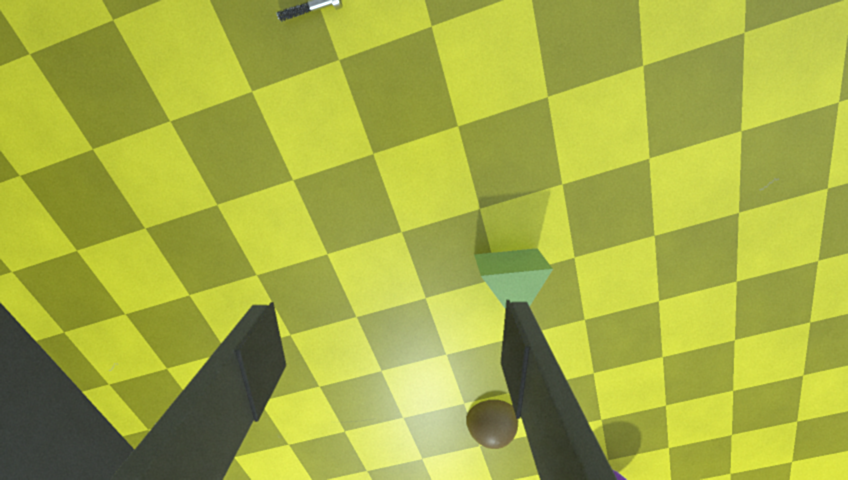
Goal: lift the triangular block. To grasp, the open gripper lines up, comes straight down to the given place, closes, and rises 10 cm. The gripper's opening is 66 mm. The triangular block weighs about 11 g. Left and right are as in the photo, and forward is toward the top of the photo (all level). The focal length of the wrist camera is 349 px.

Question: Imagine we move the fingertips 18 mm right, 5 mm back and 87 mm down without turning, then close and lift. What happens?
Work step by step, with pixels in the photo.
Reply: Open fingertips: (378, 239) and (502, 238)
Their height above the table: -1 mm
Way in: a finger hits the triangular block at (512, 272).
Answer: A finger hits the triangular block on the way in.

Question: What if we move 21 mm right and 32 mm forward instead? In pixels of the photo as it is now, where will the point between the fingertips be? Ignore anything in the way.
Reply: (467, 234)

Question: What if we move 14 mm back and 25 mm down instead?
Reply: (398, 322)

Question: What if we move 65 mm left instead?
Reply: (173, 334)

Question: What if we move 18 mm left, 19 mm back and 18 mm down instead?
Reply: (347, 346)
